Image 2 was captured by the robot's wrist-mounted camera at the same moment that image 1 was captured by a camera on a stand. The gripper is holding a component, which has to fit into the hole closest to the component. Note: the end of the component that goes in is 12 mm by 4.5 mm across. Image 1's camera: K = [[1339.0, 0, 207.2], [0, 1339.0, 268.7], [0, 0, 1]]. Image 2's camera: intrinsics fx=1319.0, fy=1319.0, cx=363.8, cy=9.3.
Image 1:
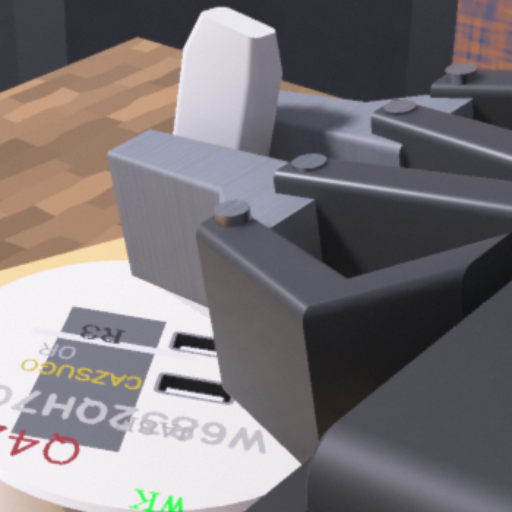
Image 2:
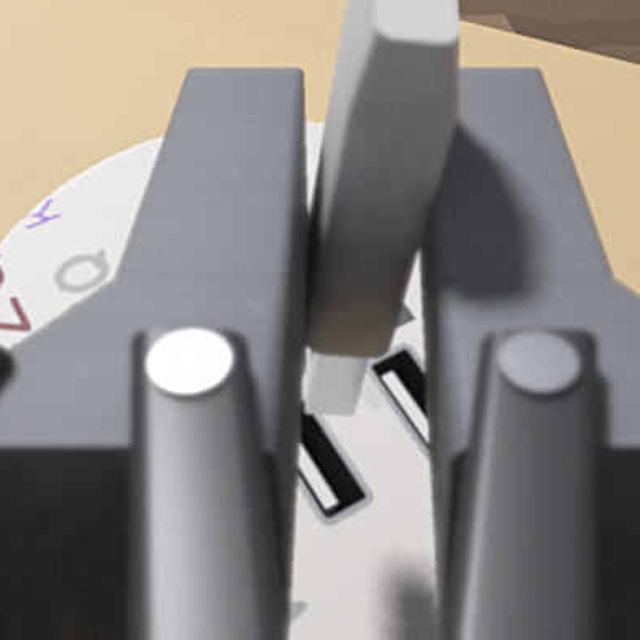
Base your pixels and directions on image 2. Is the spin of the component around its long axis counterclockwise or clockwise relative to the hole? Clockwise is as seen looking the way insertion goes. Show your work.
Across its tip, its midline runs from x=306, y=354 to x=354, y=358
Matched to the hole, that would run from x=310, y=366 to x=351, y=346
So it's rolled about 33° clockwise
=> clockwise

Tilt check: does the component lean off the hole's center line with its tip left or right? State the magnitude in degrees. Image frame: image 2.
1° left

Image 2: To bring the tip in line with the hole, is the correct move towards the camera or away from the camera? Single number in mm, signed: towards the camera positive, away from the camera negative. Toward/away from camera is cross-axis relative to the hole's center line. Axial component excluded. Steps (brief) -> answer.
Image 2: tip at x=330, y=356, hole at x=314, y=457
Image 1: tip at x=198, y=302, hole at x=195, y=388
Let g be the gap along the axis, d the offset away from image 2's camera, and s the offset to the right in image 2
s ≈ -0.5 mm
In image 2 it looks 9.0 mm out along the axis: 0.48 g + 0.88 d = 9.0
In image 1 it looks 13.8 mm out along the axis: 0.81 g + 0.44 d + 0.39 s = 13.8
Solving: g = 16.7 mm, d = 1.1 mm
=> 1.1

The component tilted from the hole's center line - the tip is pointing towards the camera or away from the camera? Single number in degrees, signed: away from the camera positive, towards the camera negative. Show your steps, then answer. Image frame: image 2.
If it were straight, the component would be seen about 33° from end-on
It's seen about 31° from end-on
Its back end leans 33 - 31 = 2° towards the camera, so its tip points away from the camera
=> 2
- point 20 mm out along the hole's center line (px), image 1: x=206, y=287
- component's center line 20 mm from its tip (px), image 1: x=213, y=195
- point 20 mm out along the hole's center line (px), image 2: x=337, y=347
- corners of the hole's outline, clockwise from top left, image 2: x=263, y=419, x=303, y=399, x=368, y=497, x=326, y=520
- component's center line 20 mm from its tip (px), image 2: x=359, y=230
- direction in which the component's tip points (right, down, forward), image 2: [-0.13, 0.70, 0.70]
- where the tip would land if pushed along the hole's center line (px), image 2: x=312, y=447
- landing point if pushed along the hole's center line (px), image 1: x=189, y=386

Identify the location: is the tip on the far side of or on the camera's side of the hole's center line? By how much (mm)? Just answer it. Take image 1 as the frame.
0.5 mm to the far side

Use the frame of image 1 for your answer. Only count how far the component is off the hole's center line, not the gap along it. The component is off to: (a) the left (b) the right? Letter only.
a
